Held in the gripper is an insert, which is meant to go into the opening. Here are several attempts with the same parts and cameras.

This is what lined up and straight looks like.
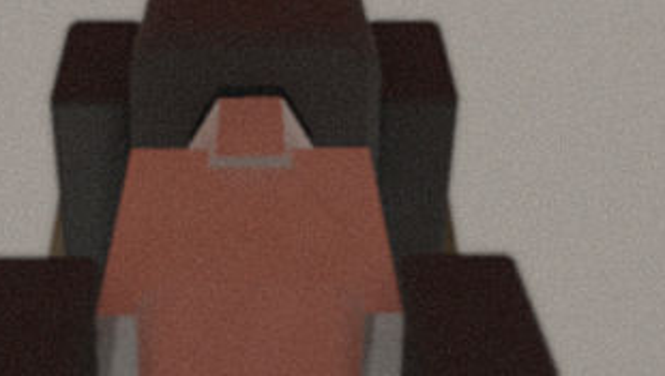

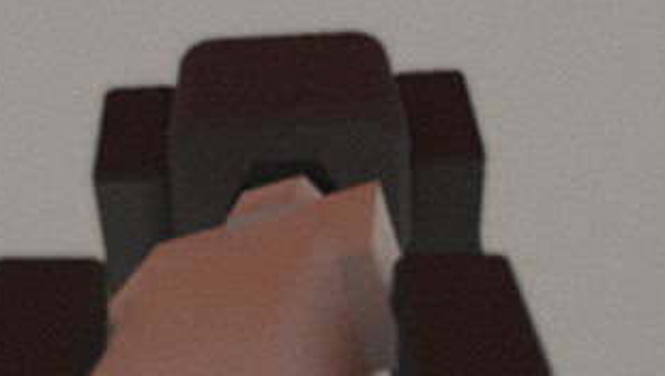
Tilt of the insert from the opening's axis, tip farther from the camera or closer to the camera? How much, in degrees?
Farther, 22°
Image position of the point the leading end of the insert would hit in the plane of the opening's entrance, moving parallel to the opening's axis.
(287, 204)

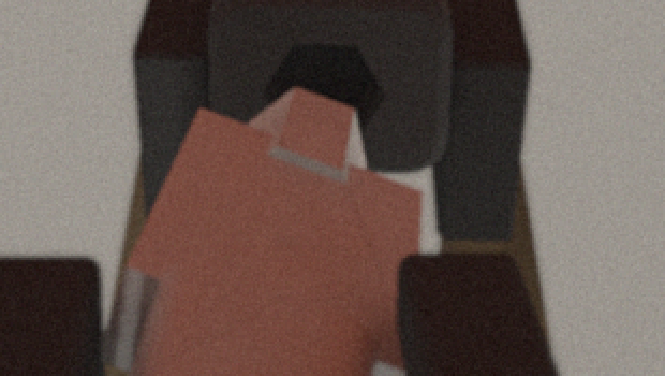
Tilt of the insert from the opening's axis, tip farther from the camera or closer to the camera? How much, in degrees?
Closer, 1°
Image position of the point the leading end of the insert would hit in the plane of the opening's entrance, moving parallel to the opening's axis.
(310, 112)

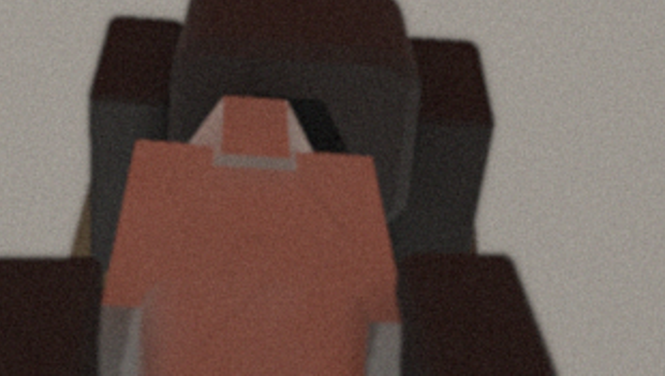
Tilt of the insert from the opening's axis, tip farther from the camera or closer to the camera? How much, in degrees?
Farther, 1°
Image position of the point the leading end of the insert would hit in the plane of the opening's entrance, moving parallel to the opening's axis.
(251, 135)

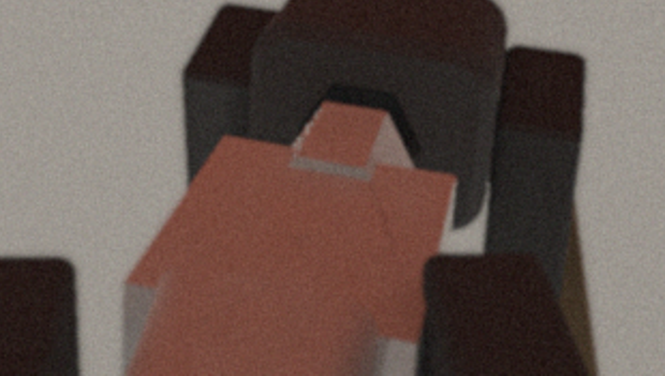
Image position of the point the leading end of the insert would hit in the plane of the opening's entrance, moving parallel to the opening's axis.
(360, 137)

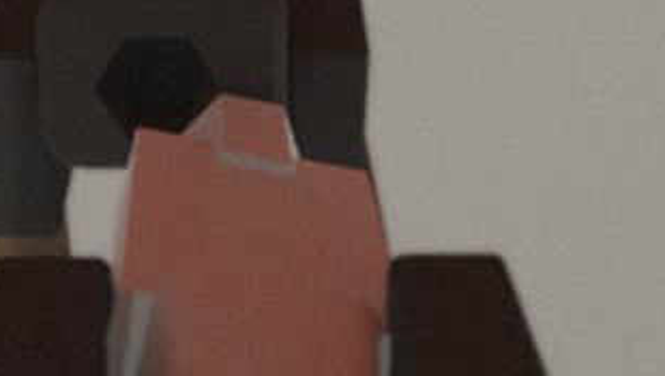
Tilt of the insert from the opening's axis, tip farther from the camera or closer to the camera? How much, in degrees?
0°
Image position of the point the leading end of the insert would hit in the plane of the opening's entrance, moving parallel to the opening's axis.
(239, 131)
